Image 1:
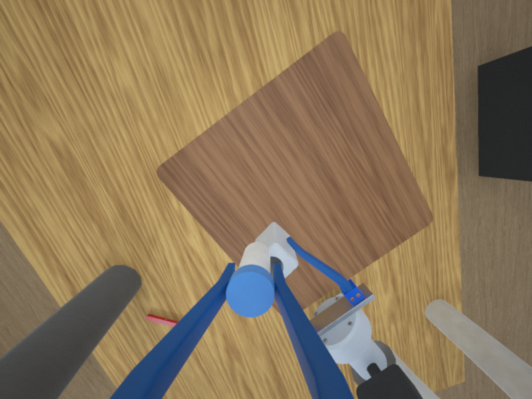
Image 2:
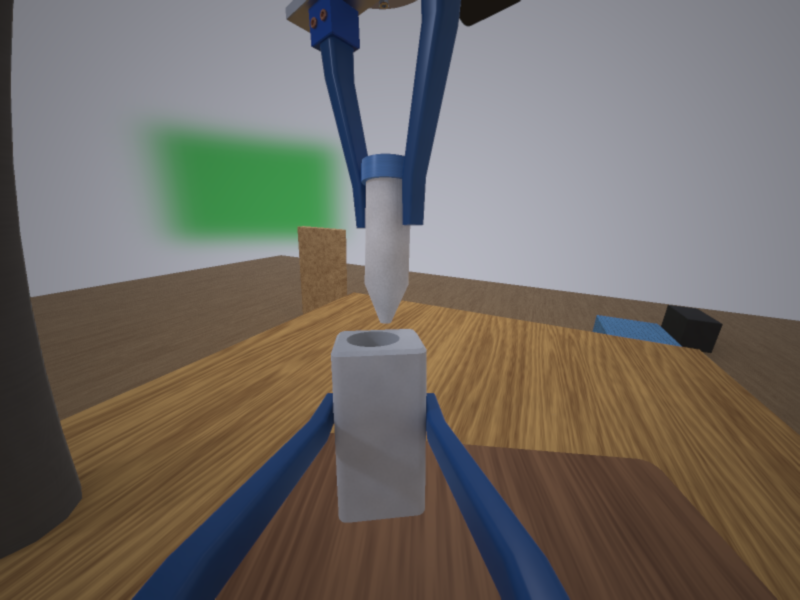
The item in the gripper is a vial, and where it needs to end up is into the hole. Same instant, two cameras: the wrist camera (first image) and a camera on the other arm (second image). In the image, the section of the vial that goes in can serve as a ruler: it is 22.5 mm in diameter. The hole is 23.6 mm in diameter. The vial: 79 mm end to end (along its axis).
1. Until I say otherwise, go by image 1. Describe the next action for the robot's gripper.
Tilt the vial's back end 3 degrees further from the camera, pivoting on its tip. Move the vial 13.6 mm to the right and 20.8 mm further from the camera. Then push it straight in.
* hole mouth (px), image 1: (271, 267)
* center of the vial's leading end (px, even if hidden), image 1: (258, 247)
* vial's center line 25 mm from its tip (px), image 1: (256, 257)
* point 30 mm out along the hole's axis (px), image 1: (271, 285)
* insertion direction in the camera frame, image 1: [0.01, -0.17, 0.99]
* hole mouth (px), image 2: (373, 338)
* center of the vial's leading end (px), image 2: (385, 322)
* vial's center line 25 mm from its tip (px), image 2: (386, 274)
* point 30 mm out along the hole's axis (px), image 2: (371, 271)
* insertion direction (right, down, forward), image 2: [0.00, 0.98, 0.18]
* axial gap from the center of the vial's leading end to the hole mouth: 1.3 mm
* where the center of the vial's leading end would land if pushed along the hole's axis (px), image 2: (385, 324)
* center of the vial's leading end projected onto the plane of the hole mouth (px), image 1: (258, 246)

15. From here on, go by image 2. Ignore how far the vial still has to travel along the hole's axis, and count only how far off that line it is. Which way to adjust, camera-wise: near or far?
Near.

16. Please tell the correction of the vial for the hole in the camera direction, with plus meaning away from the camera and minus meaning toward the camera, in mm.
-24.1 mm

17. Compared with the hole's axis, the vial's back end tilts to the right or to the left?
right

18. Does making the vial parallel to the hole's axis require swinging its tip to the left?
no
